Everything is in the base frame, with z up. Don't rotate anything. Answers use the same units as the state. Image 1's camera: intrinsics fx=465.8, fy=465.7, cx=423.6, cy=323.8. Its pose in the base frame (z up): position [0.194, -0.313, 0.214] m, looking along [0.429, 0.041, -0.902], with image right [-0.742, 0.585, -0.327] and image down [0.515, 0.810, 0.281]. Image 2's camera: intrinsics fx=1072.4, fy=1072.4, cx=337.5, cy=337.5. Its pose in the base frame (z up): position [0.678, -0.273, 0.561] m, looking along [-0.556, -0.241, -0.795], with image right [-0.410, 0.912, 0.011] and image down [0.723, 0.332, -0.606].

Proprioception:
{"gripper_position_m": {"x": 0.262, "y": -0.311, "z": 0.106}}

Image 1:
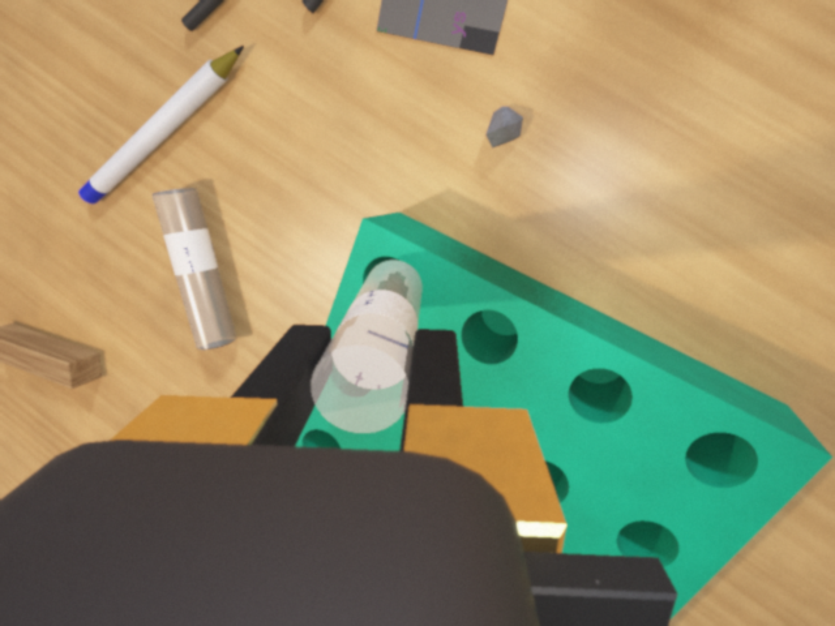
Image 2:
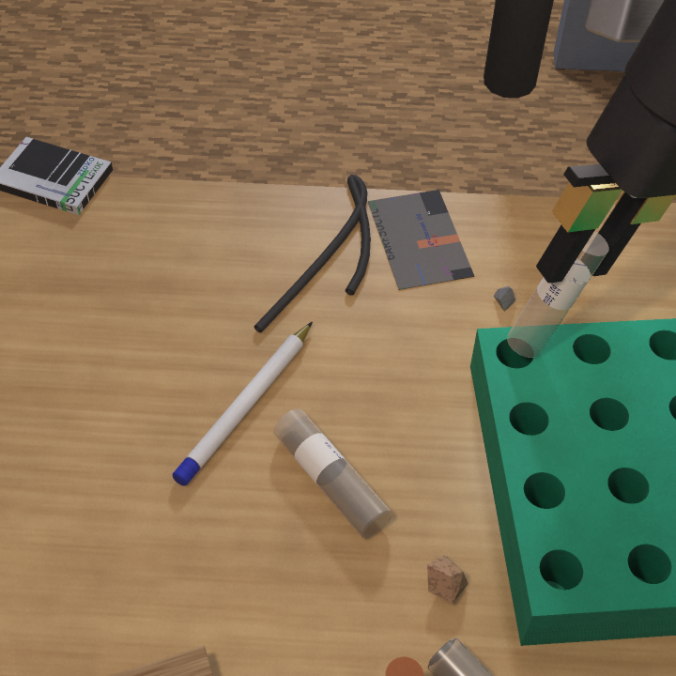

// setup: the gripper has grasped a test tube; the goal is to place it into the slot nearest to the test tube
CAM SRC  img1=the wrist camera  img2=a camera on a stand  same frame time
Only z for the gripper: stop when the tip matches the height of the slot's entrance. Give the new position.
{"x": 0.262, "y": -0.311, "z": 0.101}
